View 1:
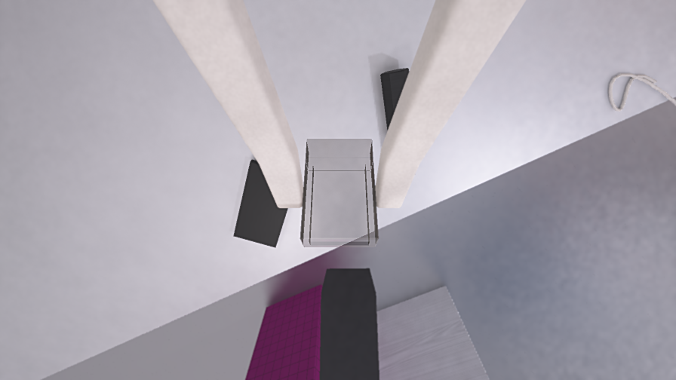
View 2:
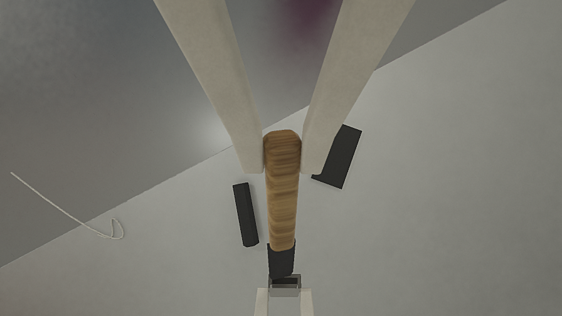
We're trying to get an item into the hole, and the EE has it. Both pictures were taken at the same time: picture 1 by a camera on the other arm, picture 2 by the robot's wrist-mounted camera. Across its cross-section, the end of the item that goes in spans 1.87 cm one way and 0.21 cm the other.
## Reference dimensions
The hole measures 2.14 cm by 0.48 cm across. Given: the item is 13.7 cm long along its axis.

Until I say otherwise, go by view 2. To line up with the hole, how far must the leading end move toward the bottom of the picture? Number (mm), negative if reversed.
0.8

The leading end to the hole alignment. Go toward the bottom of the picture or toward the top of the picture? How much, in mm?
0.8 mm down

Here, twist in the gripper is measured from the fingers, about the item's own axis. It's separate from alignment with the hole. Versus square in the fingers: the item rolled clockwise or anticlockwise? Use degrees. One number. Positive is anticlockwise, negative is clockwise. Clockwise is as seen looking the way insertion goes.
13

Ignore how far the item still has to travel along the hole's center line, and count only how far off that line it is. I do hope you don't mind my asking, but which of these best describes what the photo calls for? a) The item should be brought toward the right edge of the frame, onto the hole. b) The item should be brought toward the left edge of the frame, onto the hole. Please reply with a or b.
a

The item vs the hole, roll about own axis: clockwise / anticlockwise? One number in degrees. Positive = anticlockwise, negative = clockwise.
13

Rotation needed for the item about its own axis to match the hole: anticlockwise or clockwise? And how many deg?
13 degrees clockwise

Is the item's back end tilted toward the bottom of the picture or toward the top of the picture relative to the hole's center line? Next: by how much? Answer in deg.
10 degrees up

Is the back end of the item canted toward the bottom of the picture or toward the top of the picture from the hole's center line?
up
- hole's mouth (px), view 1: x=339, y=243
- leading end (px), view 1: x=347, y=268
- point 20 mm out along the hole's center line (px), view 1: x=339, y=303
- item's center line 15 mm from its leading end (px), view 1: x=348, y=315
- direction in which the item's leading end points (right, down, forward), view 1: [0.00, -0.95, 0.30]
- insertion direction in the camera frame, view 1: [0.00, -0.89, 0.46]
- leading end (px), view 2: x=281, y=277
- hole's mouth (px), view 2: x=284, y=280
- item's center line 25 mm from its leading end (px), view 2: x=281, y=262
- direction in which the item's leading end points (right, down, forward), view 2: [-0.01, 0.76, 0.65]
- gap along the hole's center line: 8.6 mm
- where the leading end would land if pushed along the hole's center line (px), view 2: x=281, y=279
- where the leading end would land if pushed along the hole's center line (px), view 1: x=347, y=244
